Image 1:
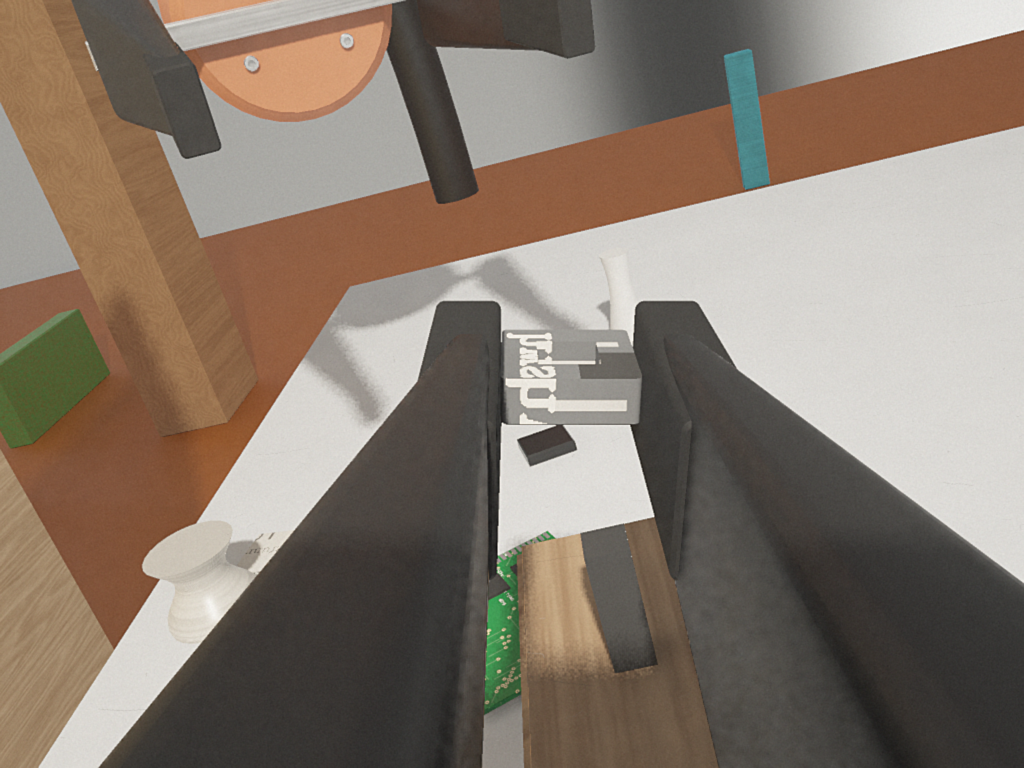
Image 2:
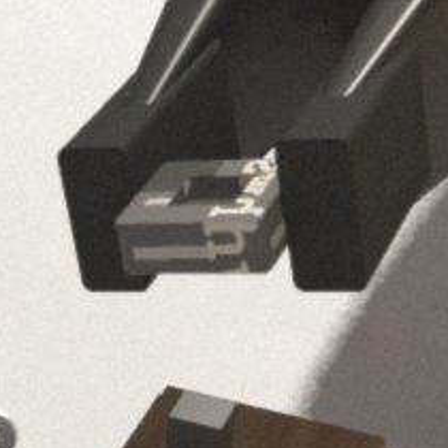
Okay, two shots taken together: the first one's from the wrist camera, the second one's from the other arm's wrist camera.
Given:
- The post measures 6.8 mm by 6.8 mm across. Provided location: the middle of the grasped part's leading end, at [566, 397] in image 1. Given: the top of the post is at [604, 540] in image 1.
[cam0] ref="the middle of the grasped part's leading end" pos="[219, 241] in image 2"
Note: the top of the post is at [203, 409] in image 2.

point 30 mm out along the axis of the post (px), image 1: [558, 361]
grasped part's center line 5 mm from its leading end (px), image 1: [567, 363]
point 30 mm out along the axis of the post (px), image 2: [225, 193]
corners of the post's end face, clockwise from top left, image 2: [185, 389], [236, 402], [220, 428], [168, 415]
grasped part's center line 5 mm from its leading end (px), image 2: [213, 203]
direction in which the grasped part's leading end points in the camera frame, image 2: [0.20, 0.87, 0.46]
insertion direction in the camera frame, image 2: [-0.04, 0.84, 0.54]
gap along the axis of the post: 24.1 mm
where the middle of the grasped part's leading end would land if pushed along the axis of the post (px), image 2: [201, 412]
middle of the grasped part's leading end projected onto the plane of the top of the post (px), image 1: [602, 537]

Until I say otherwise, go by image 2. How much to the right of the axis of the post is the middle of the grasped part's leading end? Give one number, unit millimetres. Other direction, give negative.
-0.1

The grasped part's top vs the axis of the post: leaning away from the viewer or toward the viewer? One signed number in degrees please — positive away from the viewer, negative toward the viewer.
3

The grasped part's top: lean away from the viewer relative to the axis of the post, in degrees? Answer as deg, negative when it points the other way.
3

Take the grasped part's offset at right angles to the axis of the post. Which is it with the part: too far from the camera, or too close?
Too close to the camera, 0.9 mm.

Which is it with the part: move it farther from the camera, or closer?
Move it farther from the camera, 0.9 mm.

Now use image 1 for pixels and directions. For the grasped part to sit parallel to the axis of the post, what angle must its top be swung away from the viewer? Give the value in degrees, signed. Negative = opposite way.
0
